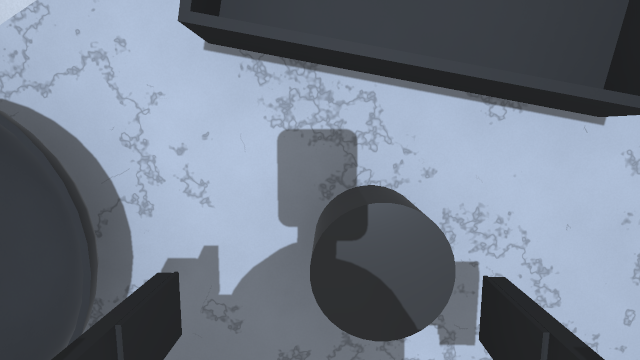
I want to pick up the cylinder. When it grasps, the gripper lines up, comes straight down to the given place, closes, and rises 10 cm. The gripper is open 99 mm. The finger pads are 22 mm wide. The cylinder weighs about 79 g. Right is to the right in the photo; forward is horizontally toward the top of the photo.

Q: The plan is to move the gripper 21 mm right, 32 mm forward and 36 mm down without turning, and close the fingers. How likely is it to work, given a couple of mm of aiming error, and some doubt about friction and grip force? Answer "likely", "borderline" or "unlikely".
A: borderline
